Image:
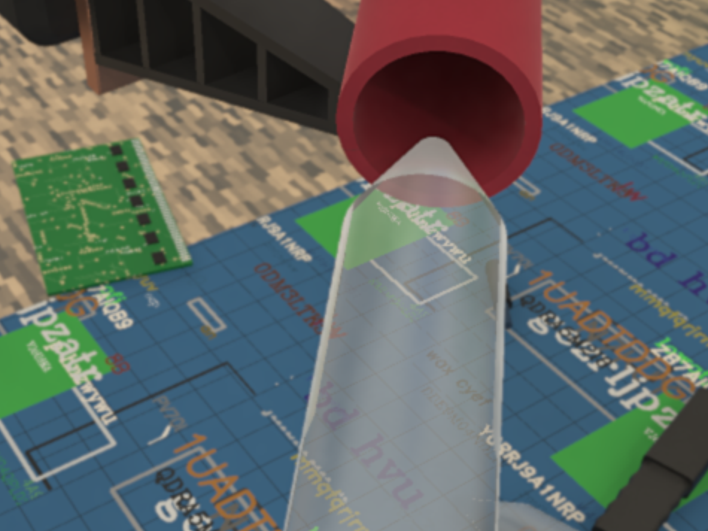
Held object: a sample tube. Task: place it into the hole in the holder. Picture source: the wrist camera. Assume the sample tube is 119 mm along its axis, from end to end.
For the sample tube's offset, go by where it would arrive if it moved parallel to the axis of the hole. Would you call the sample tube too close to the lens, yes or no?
Yes
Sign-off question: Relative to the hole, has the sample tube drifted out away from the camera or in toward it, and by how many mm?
In toward the camera, 1.0 mm
